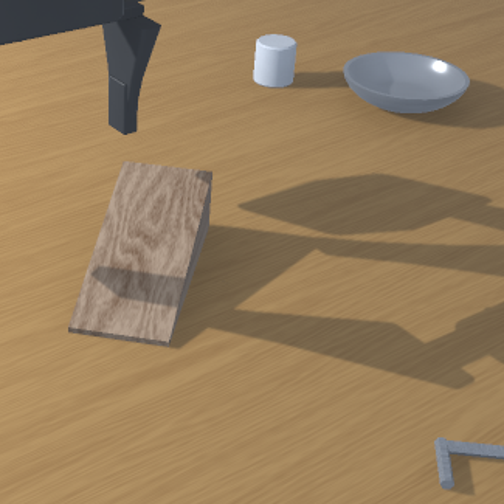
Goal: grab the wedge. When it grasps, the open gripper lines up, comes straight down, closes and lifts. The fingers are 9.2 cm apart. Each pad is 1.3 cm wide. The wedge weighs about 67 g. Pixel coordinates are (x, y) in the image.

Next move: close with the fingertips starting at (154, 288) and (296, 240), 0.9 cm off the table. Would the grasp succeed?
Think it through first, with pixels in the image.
Way in: a finger hits the wedge at (145, 274).
Answer: No.
